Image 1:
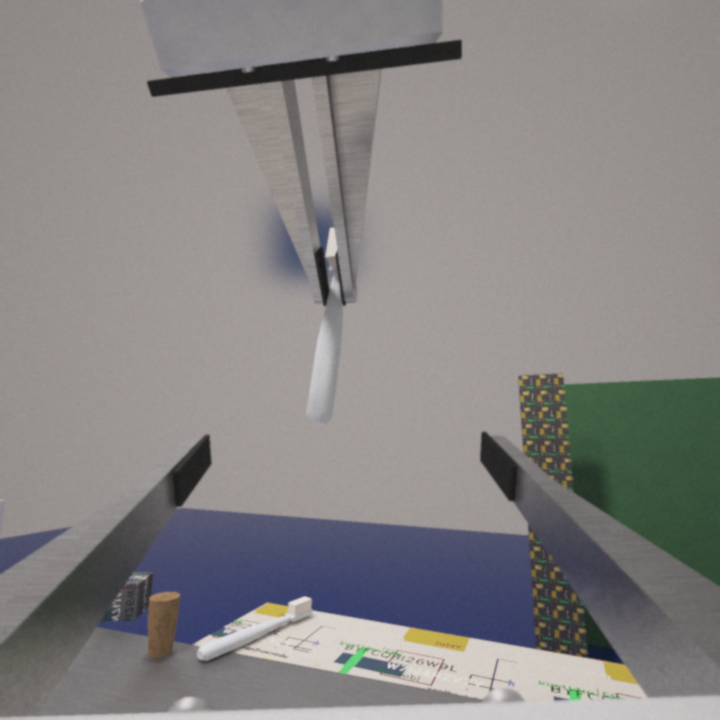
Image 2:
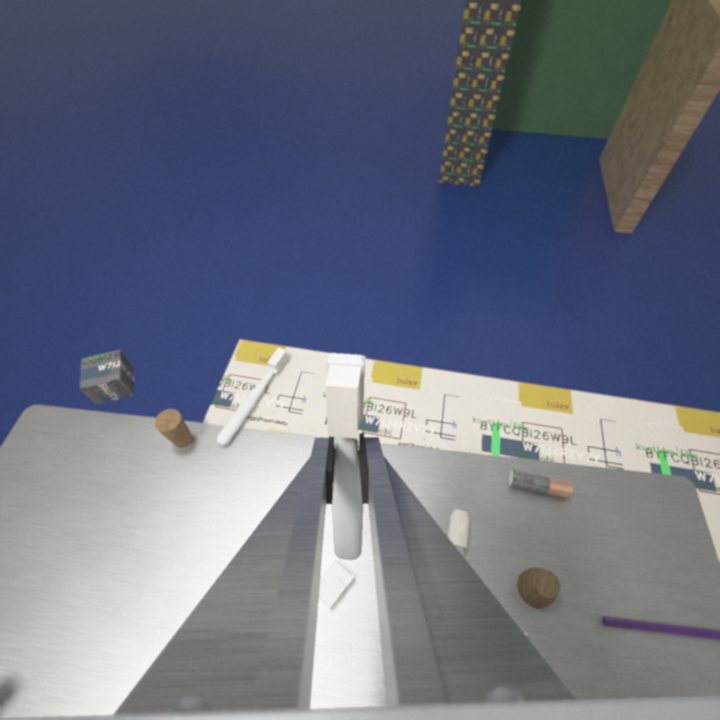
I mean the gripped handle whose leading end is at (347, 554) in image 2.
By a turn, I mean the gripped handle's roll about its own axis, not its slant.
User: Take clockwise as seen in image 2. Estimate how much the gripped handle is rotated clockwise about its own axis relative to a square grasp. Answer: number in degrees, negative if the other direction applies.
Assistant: 7
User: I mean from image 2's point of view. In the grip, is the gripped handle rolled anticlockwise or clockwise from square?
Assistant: clockwise
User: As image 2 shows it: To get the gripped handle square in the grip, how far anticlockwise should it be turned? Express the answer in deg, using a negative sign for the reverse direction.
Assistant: 7
